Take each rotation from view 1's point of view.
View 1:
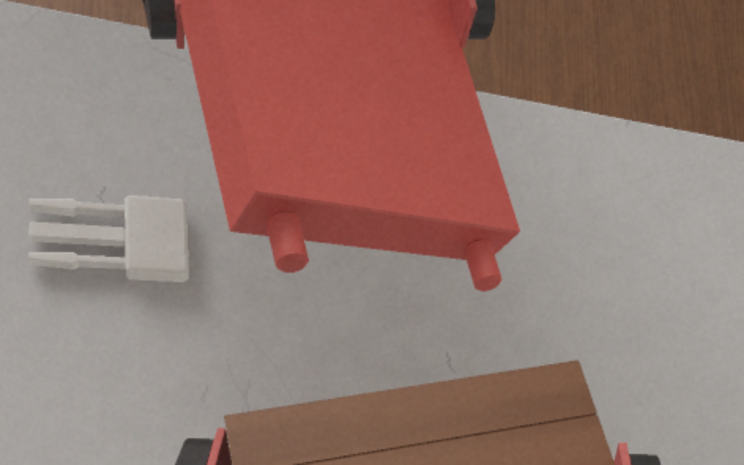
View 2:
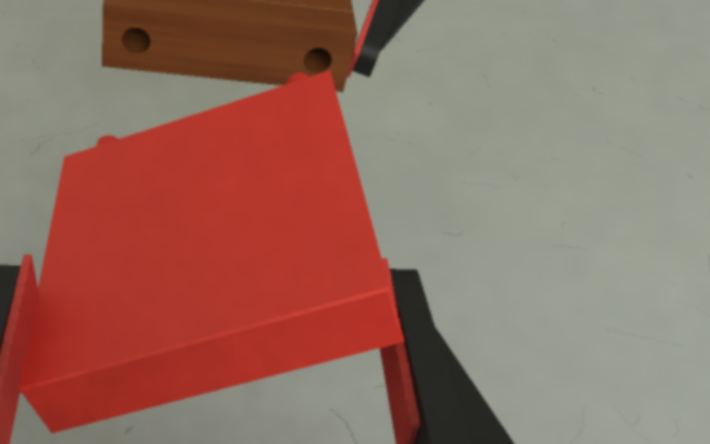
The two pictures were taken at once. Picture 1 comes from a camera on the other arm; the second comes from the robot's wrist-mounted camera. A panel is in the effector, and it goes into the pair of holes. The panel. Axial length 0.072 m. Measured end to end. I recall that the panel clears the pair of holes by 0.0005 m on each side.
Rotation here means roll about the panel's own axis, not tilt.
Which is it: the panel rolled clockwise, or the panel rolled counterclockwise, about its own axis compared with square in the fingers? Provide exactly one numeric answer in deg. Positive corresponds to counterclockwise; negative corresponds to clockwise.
-19.8

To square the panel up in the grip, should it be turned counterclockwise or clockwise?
Counterclockwise
